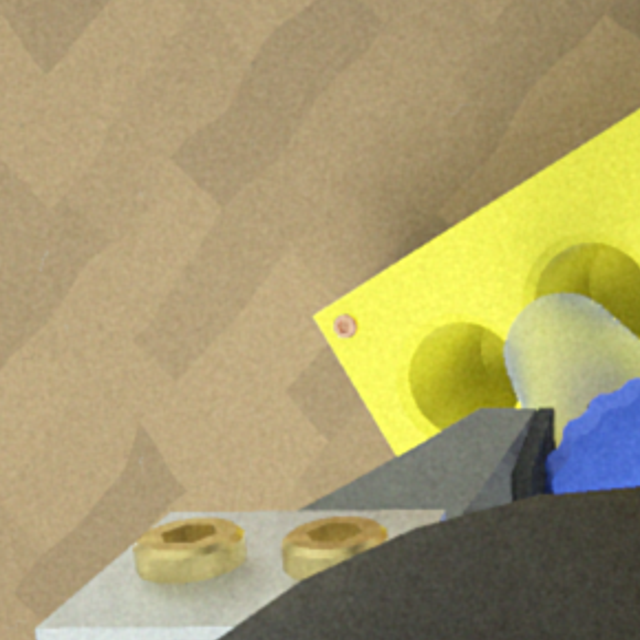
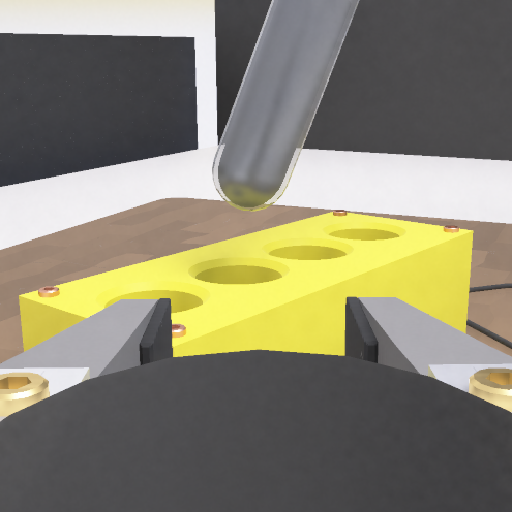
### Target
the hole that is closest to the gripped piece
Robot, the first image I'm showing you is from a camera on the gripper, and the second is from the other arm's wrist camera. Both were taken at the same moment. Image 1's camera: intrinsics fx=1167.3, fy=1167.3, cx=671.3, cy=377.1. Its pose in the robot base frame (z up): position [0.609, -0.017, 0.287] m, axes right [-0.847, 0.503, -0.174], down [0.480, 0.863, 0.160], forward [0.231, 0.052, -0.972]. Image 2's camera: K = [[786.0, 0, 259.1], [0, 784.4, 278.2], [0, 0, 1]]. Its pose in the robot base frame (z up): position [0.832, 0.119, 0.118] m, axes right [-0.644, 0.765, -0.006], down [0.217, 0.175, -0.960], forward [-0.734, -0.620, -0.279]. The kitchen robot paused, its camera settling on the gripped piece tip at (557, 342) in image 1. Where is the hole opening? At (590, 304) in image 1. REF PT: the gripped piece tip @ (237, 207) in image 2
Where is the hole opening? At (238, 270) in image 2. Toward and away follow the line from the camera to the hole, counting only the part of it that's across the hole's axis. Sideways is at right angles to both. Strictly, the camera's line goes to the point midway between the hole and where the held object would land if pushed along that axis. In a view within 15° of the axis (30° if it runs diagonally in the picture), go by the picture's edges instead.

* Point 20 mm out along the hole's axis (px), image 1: (564, 315)
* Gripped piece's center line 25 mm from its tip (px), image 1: (574, 366)
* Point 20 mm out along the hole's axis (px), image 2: (237, 201)
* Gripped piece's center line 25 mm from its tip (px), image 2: (270, 120)
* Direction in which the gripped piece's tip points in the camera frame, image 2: [-0.36, 0.92, 0.17]
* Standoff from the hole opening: 19.2 mm
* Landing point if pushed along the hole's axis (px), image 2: (238, 275)
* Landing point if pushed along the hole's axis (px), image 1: (582, 330)
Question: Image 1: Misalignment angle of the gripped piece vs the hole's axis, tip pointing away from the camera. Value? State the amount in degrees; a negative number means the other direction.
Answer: 19
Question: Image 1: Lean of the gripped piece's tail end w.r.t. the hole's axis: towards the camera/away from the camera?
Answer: Towards
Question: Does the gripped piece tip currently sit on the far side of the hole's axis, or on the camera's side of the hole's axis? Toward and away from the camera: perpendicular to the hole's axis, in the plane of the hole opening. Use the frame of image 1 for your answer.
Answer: Far side
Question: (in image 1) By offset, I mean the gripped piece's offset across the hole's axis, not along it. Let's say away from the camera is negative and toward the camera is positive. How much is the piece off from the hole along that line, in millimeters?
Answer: -3.8 mm
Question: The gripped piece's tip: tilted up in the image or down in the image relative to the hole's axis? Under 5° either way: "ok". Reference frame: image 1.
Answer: Up
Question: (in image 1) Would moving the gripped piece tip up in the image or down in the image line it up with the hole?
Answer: Up
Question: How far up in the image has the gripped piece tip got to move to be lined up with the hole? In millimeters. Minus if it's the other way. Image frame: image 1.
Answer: 4.1
